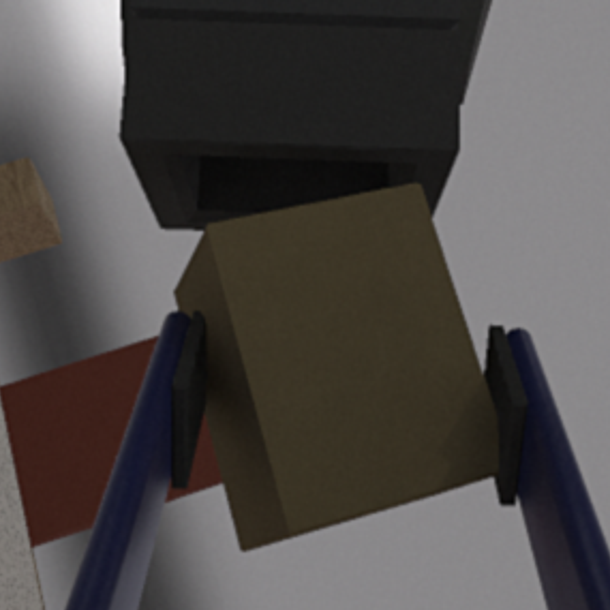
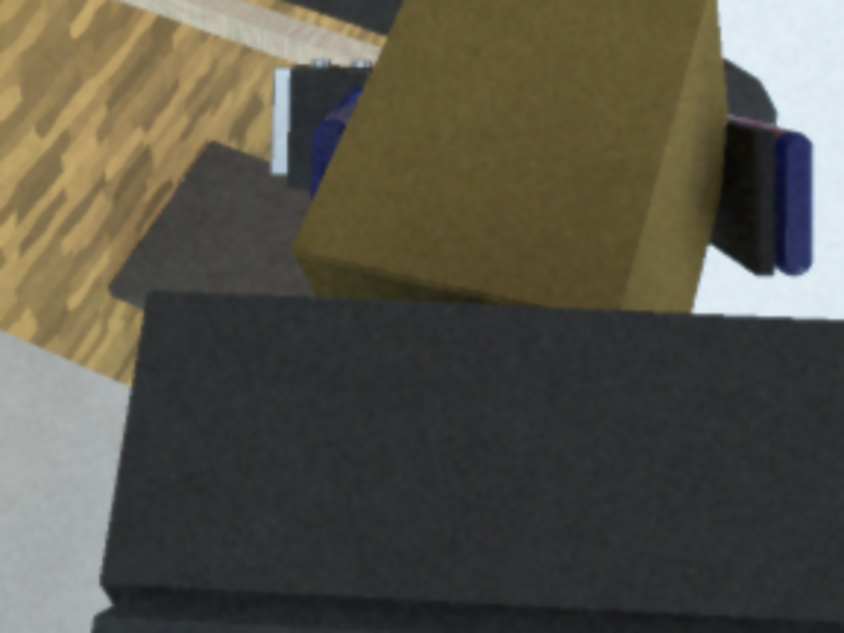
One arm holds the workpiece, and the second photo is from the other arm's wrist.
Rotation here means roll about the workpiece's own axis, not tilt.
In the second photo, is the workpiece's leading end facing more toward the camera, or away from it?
Toward

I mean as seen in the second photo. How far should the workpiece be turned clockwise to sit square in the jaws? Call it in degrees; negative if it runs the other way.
15

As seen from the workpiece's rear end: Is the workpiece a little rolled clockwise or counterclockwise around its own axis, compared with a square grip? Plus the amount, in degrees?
15° clockwise

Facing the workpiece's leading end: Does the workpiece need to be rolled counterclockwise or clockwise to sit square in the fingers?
Clockwise
